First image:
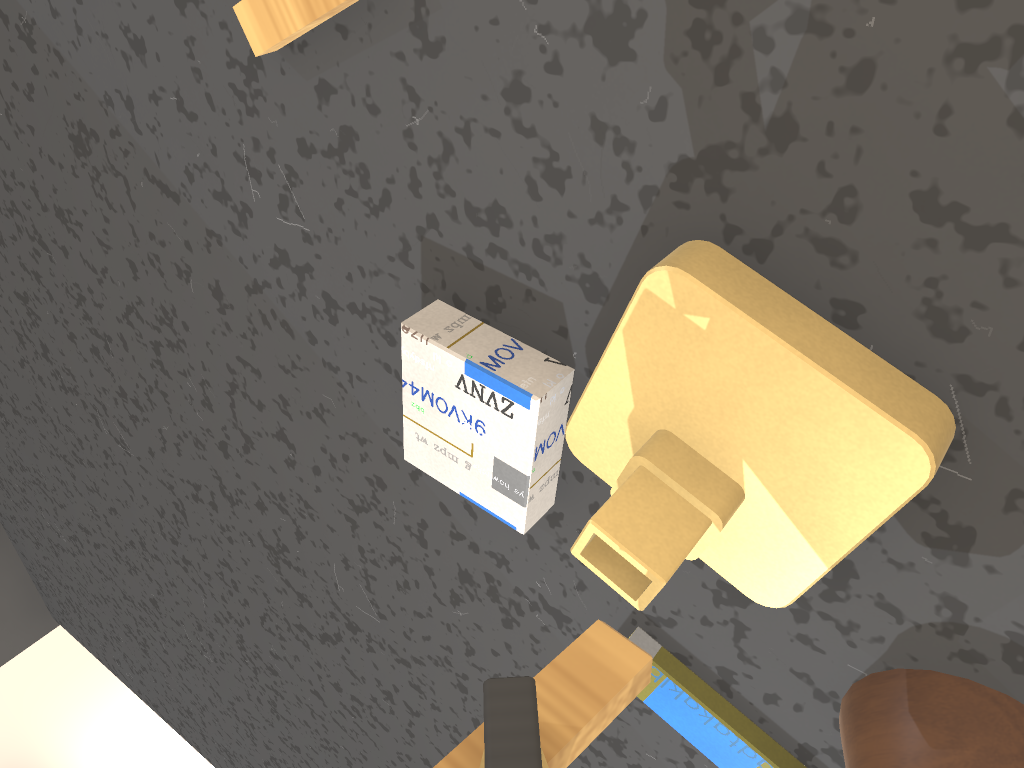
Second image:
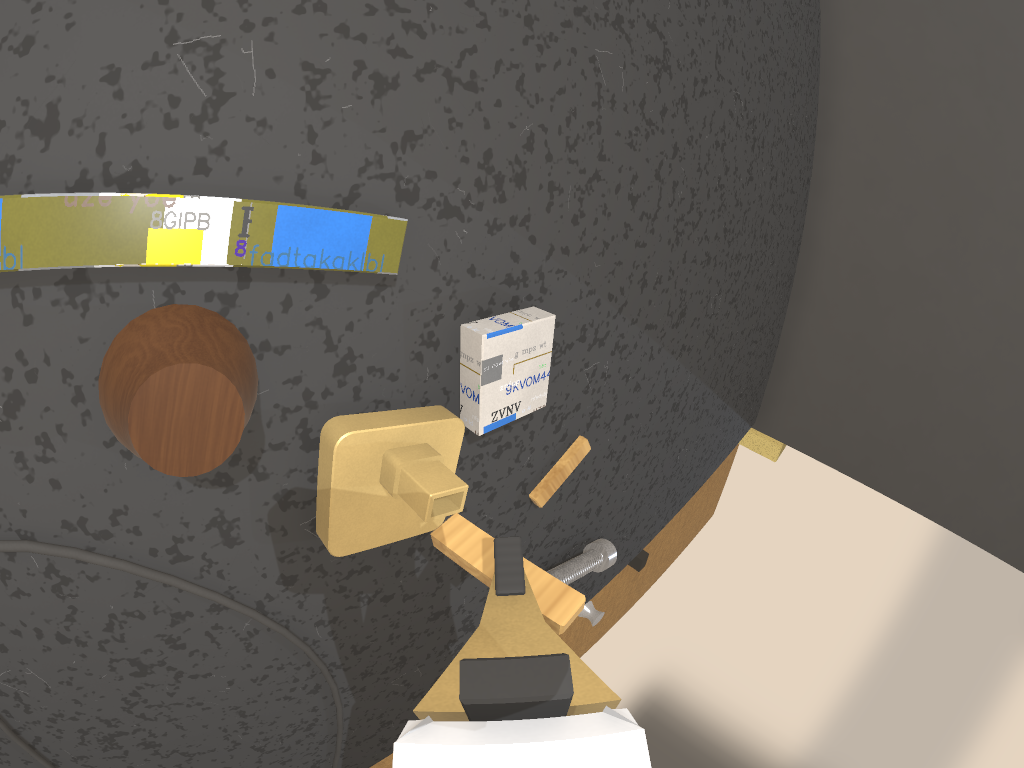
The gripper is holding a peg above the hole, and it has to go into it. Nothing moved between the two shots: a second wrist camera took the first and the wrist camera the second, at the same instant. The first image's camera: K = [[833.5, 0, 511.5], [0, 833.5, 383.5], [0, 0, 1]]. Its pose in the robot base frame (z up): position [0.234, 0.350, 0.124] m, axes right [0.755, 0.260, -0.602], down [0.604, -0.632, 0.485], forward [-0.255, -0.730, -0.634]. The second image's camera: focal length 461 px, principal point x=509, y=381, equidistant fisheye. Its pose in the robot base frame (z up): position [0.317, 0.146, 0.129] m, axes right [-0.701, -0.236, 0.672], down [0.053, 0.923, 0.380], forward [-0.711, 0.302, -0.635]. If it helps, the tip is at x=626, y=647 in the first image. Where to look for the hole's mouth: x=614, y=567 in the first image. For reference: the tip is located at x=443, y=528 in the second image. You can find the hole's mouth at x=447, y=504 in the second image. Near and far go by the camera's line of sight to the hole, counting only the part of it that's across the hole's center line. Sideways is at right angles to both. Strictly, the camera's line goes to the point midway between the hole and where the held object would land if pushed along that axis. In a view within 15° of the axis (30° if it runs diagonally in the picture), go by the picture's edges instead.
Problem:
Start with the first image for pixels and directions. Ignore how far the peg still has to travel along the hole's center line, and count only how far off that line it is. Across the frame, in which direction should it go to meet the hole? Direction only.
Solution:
left
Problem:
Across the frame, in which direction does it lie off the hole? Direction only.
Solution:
right
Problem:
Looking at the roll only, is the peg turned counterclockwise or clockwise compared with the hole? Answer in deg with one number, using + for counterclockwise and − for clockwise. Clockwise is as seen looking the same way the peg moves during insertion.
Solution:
22
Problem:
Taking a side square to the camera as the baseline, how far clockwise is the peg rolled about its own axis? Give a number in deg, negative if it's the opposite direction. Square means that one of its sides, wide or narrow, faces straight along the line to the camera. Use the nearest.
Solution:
-24
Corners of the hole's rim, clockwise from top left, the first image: x=593, y=532, x=652, y=581, x=635, y=601, x=579, y=554
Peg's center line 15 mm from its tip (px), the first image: x=563, y=708
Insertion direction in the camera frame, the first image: [0.60, -0.48, 0.63]
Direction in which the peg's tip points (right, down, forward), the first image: [0.70, -0.42, 0.57]
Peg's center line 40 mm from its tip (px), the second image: x=551, y=602
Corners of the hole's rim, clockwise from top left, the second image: x=434, y=498, x=464, y=491, x=460, y=509, x=430, y=517
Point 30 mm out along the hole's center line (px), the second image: x=509, y=559
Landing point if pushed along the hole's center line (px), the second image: x=424, y=509
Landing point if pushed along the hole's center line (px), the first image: x=658, y=606
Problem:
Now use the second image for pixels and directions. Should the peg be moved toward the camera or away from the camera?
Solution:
away from the camera
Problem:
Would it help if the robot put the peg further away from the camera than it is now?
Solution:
Yes
